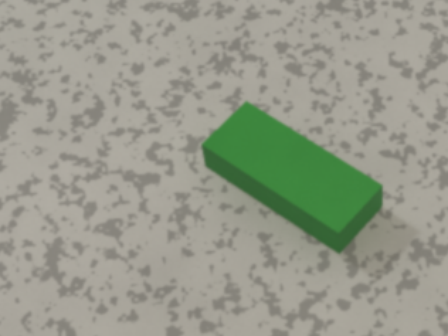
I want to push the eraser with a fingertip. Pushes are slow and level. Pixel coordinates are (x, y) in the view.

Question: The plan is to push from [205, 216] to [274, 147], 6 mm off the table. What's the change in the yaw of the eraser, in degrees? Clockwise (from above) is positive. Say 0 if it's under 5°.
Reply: 41
